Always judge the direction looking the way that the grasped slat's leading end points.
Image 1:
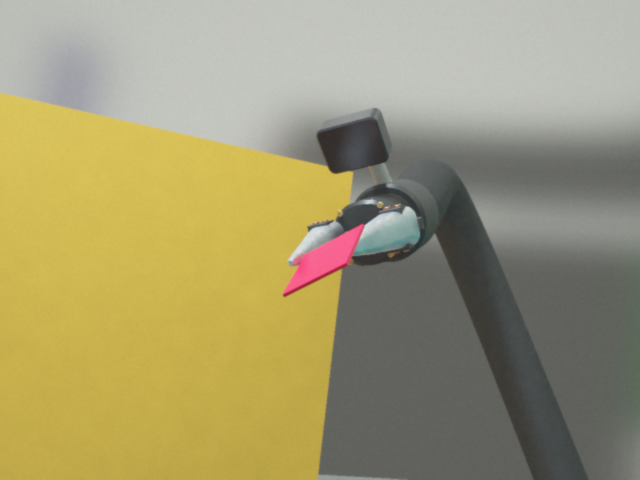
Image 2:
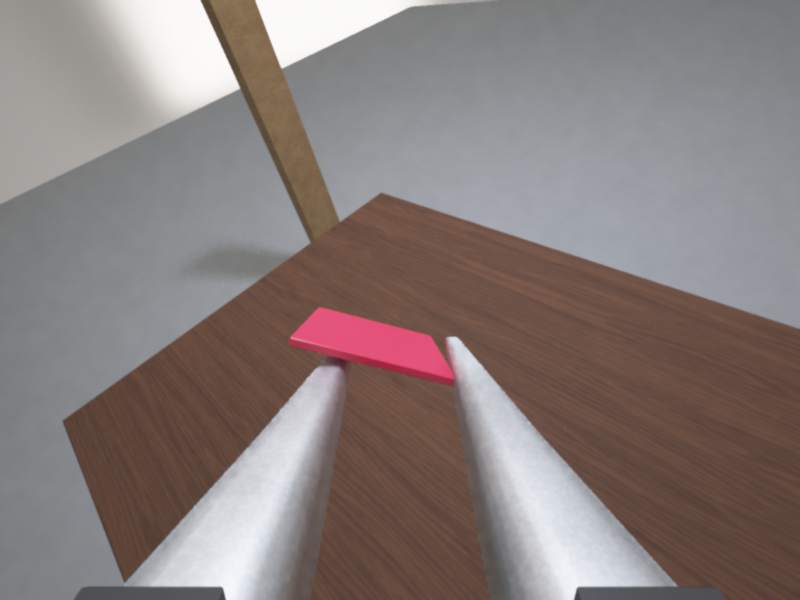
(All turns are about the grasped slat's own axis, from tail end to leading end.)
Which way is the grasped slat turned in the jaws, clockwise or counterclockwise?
Clockwise
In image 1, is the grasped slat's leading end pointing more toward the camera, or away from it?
Toward
